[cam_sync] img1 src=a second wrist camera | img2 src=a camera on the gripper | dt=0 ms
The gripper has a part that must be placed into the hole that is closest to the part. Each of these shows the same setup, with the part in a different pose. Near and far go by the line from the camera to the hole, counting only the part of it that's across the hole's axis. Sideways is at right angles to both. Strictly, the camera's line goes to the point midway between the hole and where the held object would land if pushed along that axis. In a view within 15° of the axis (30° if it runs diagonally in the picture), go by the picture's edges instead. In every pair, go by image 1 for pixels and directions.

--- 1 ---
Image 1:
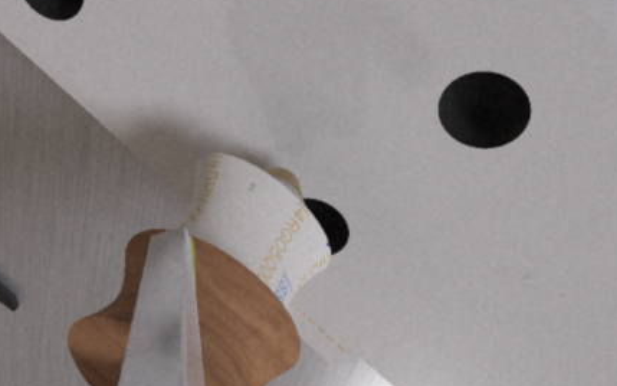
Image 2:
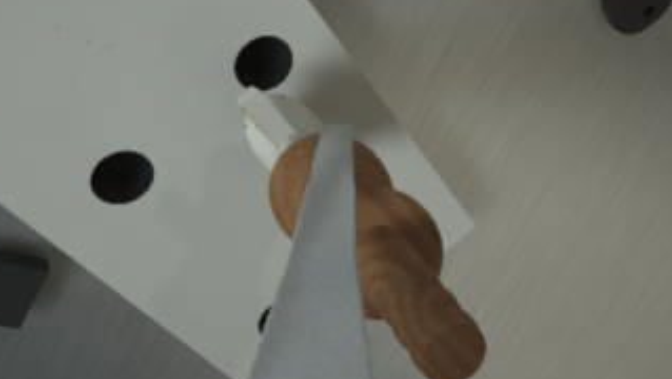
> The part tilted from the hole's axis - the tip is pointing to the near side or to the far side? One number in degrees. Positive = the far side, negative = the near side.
-1

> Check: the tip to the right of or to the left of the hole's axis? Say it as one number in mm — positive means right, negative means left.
-9.2
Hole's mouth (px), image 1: [313, 228]
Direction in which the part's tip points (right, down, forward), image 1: [0.44, -0.69, 0.57]
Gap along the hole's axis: 4.6 mm

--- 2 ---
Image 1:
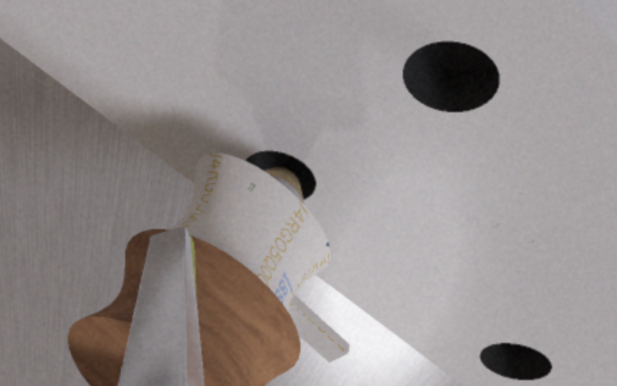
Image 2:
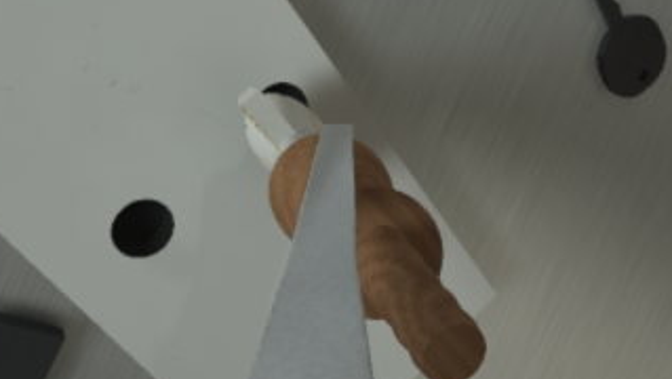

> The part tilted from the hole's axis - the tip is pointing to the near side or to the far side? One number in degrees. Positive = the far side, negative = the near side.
11

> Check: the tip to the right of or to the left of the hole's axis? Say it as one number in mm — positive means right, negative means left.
0.7
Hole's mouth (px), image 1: [279, 177]
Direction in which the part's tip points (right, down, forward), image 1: [0.44, -0.69, 0.57]
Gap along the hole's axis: 3.2 mm

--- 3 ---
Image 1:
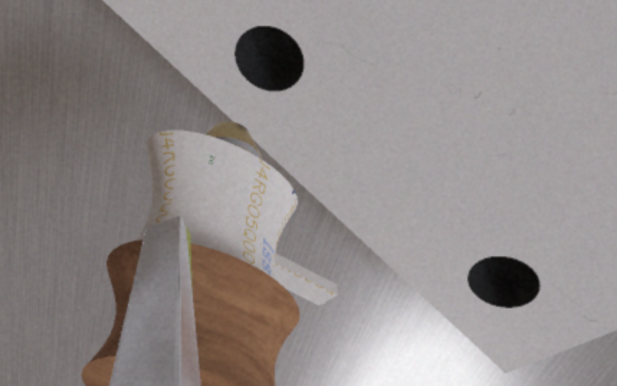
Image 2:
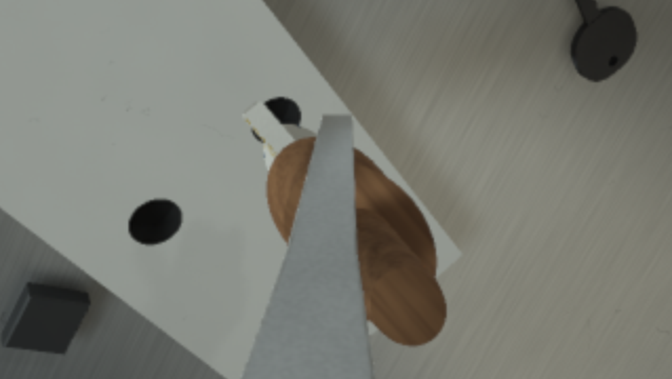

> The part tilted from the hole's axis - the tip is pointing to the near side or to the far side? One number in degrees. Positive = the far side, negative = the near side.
-5

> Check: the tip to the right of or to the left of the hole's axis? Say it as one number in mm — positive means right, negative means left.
1.7
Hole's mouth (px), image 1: [268, 59]
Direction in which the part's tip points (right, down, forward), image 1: [0.19, -0.87, 0.47]
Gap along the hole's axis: 24.7 mm

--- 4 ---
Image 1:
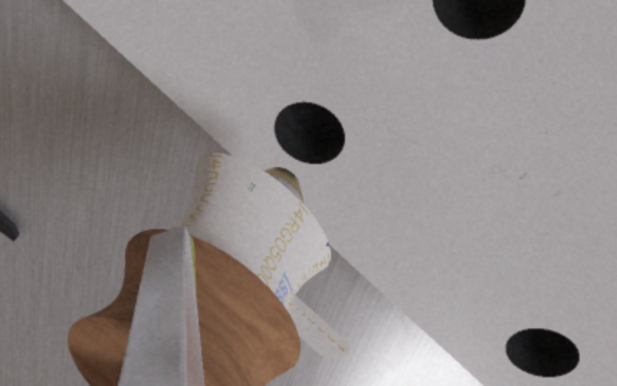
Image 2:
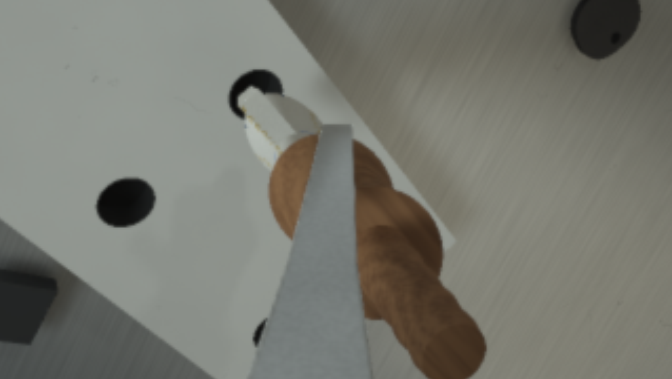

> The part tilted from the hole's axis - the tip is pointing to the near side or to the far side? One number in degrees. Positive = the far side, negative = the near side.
0

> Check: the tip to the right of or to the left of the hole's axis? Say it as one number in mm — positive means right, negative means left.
0.0
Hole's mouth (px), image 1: [309, 133]
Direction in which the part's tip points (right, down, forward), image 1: [0.44, -0.69, 0.57]
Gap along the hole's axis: 15.8 mm

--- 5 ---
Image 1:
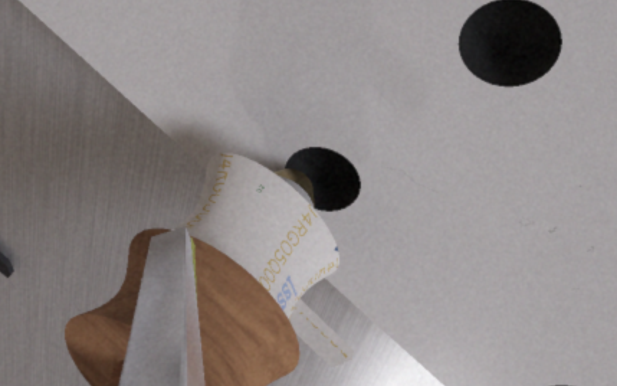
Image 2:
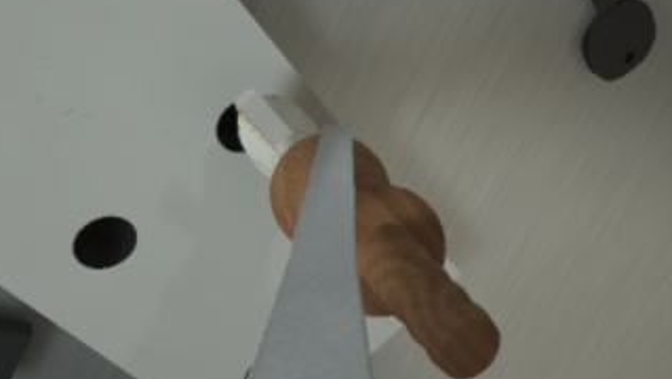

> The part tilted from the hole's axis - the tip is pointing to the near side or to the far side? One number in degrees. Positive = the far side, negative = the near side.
-2

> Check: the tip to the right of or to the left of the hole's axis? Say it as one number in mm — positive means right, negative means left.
-4.0
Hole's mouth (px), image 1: [321, 179]
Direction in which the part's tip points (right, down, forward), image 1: [0.50, -0.68, 0.53]
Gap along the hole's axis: 1.3 mm
